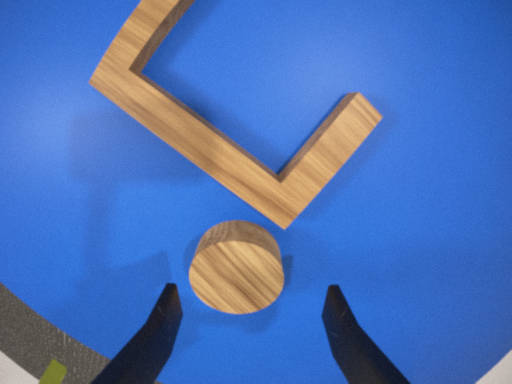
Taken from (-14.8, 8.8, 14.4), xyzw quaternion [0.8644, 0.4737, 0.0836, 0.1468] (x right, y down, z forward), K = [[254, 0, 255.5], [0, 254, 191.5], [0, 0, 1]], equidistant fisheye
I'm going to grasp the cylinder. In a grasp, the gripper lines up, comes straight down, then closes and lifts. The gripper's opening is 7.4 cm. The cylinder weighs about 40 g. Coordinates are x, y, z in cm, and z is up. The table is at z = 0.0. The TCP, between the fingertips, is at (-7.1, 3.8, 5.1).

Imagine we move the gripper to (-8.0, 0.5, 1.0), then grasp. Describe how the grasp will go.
A finger hits the cylinder on the way in.
